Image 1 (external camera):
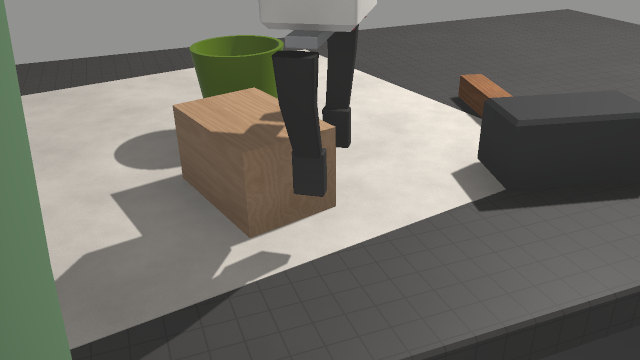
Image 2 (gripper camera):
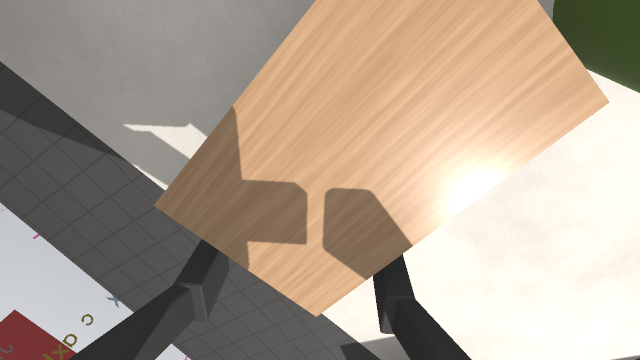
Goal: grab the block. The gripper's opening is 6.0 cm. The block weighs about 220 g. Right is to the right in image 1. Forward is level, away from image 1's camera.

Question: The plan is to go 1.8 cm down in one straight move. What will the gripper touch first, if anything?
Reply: Nothing
